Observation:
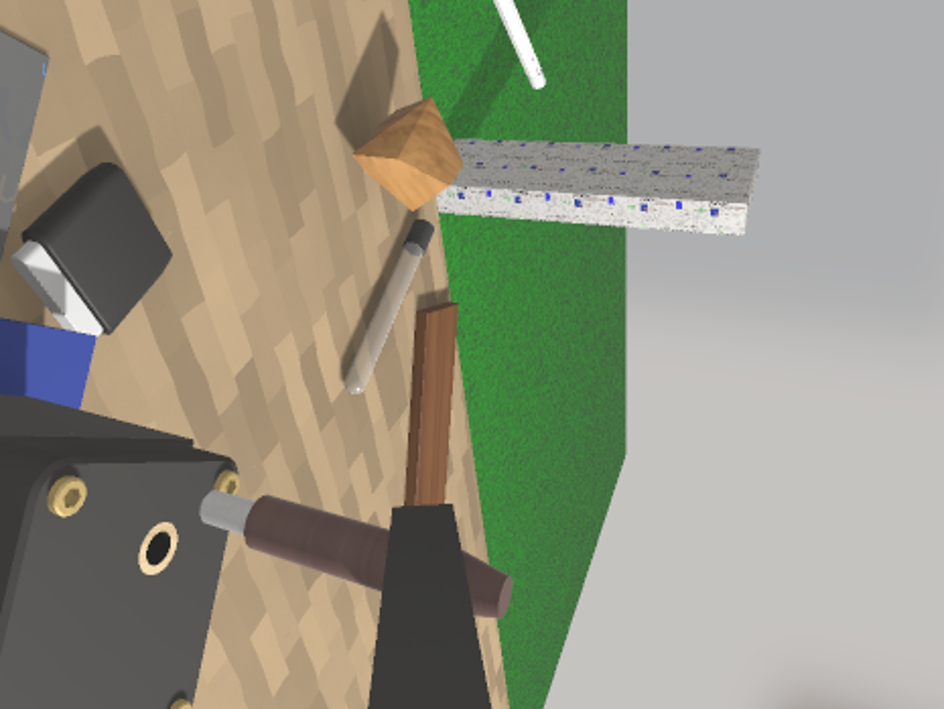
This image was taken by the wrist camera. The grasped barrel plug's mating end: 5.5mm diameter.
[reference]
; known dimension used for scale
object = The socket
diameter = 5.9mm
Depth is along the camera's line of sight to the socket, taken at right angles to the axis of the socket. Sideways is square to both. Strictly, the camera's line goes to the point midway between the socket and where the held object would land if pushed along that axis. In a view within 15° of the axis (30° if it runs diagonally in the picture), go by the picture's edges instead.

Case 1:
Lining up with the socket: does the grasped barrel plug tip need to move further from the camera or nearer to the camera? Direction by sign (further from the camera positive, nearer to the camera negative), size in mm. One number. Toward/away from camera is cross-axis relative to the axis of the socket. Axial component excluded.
5.6

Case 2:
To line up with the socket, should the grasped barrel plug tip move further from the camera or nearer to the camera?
further

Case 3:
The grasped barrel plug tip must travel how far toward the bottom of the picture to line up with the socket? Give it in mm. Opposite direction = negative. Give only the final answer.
9.0

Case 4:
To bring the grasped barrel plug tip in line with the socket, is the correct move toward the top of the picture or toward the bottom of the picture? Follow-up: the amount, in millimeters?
9.0 mm down

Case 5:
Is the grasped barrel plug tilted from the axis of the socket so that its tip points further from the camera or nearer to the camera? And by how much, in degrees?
0.0°
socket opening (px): (158, 548)
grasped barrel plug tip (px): (207, 505)
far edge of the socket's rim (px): (168, 551)
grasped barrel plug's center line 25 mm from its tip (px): (335, 544)
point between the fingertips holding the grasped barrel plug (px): (425, 550)
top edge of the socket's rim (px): (165, 531)
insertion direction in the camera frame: [-0.89, -0.12, 0.44]
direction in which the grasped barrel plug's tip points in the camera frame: [-0.89, -0.12, 0.44]

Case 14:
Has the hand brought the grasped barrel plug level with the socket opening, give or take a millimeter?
no
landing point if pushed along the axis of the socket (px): (159, 490)
